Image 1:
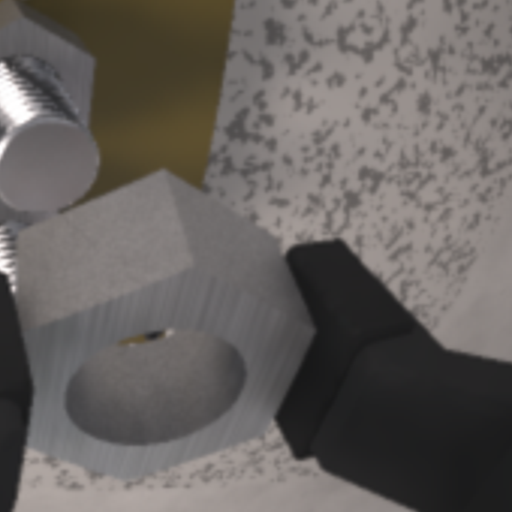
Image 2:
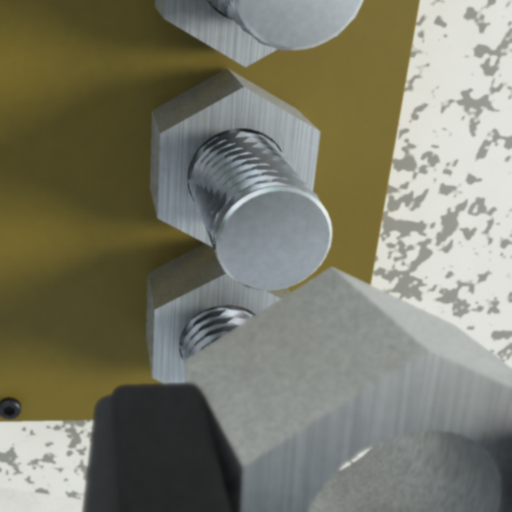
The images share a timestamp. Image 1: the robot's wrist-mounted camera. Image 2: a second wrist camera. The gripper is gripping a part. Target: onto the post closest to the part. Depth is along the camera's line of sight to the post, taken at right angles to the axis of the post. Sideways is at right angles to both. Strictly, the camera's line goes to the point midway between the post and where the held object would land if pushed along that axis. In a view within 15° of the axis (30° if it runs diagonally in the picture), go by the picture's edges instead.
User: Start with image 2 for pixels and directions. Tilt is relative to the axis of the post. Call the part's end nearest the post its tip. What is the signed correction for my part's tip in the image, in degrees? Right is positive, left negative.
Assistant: 9°
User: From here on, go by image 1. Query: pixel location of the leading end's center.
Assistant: [138, 290]
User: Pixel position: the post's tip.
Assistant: [46, 169]
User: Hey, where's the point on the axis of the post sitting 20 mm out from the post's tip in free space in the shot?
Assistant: [72, 234]
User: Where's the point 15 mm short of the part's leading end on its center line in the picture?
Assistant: [154, 379]
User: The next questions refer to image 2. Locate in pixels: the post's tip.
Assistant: [274, 241]
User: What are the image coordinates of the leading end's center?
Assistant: [316, 409]
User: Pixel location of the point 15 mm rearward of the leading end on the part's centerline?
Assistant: [390, 505]
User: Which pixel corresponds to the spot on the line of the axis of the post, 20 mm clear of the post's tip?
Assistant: [312, 306]
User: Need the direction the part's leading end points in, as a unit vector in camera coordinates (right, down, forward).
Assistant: [-0.17, -0.33, 0.93]
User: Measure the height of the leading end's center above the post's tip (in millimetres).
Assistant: 37 mm
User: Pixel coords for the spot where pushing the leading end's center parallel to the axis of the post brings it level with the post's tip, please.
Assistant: [246, 258]
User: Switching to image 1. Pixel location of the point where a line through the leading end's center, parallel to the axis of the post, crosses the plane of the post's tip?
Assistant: [73, 153]
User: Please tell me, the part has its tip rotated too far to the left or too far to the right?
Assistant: Too far to the right.
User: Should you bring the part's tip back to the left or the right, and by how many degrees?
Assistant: The left, 9°
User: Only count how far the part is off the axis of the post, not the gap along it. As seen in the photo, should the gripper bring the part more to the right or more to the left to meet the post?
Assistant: It should bring it more to the left.
